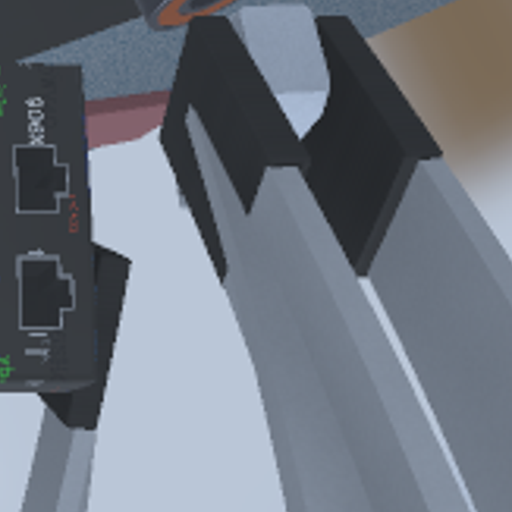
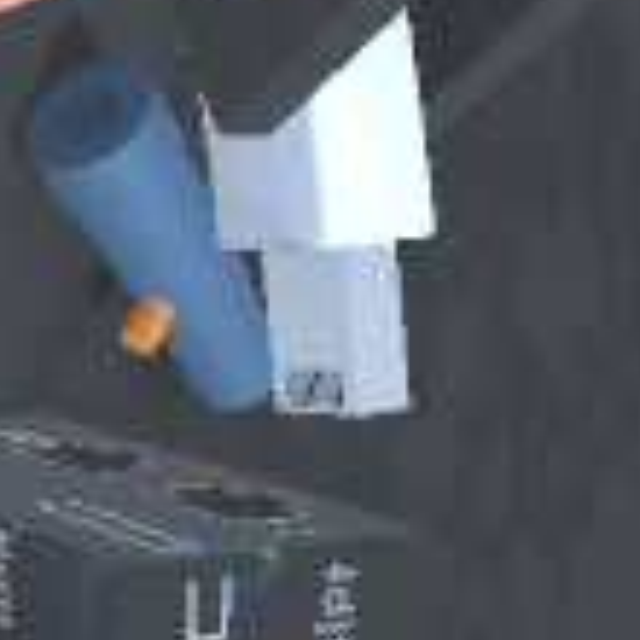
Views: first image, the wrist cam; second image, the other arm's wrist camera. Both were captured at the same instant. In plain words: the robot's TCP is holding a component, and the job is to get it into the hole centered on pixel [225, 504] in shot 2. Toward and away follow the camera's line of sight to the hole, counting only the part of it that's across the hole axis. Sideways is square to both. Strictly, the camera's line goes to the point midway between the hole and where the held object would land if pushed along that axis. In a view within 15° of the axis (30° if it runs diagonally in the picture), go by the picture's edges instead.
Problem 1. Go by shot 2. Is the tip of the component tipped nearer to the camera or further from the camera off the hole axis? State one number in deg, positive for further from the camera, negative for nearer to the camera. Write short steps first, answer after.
If it were straight, the component would be seen about 81° from end-on
It's seen about 83° from end-on
Its back end leans 83 - 81 = 2° further from the camera, so its tip points nearer to the camera
Answer: -2
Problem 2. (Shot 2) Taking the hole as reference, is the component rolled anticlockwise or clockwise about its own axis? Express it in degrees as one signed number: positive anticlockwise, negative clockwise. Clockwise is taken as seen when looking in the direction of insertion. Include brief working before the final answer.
Across its tip, its midline runs from (308, 415) to (375, 403)
Matched to the hole, that would run from (306, 415) to (377, 403)
So it's rolled about 3° anticlockwise
Answer: 3
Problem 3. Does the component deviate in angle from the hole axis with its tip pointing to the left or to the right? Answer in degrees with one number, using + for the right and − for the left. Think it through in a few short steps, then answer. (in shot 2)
Tip at (342, 409)
20 mm back along its center line: (320, 187)
If it were straight, that would be at (344, 186)
The difference has a component of 23.6 px to the left
At about 10.64 px/mm, that's 23.6 / 10.64 = 2.2 mm
Its back end leans asin(2.2 / 20) = 6° that way, so its tip points to the right
Answer: 6
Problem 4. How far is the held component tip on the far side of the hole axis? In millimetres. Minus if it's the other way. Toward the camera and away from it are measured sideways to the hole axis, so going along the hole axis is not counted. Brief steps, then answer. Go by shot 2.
Shot 2: tip at (342, 409), hole at (225, 504)
Shot 1: tip at (191, 178), hole at (39, 292)
Let g be the gap along the axis, d the offset away from shot 2's camera, and s the offset to the right in shot 2
s ≈ 9.9 mm
In shot 2 it looks 9.1 mm out along the axis: 0.98 g + 0.2 d - 0.01 s = 9.1
In shot 1 it looks 34.3 mm out along the axis: 0.32 g + 0.92 d + 0.24 s = 34.3
Solving: g = 2.5 mm, d = 33.8 mm
Answer: 33.8
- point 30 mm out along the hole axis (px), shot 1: (90, 252)
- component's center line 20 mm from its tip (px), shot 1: (226, 131)
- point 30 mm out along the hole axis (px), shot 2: (226, 108)
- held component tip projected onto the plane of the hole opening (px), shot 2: (341, 437)
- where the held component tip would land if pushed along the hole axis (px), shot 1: (186, 182)
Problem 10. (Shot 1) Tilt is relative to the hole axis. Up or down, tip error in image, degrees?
Down 6°
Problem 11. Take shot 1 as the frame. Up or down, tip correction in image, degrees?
Up 6°
